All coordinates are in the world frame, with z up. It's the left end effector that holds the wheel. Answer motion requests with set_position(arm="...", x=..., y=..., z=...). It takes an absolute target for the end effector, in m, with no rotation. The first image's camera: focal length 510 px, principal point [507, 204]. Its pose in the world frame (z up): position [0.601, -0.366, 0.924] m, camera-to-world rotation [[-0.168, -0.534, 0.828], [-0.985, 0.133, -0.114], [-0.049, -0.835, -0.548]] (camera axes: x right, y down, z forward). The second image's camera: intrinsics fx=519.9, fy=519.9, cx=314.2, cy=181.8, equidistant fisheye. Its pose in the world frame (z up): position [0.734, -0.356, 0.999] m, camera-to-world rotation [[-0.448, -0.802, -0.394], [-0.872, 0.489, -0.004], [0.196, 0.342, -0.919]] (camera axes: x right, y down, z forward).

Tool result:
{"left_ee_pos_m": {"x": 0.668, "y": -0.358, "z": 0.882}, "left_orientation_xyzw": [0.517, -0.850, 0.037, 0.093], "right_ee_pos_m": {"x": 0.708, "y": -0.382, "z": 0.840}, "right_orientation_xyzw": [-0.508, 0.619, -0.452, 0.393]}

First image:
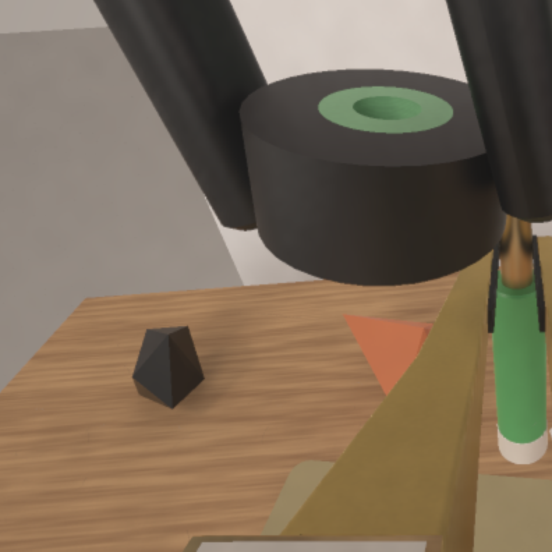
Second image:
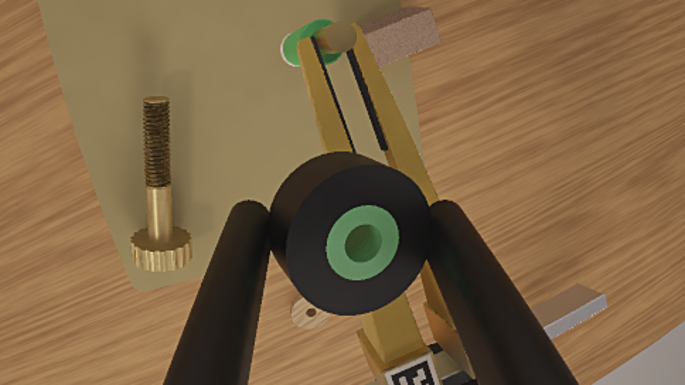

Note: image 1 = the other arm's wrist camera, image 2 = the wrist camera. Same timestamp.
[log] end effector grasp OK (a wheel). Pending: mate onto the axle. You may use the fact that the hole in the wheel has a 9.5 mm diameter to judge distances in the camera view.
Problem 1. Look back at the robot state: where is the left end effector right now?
{"x": 0.668, "y": -0.358, "z": 0.882}
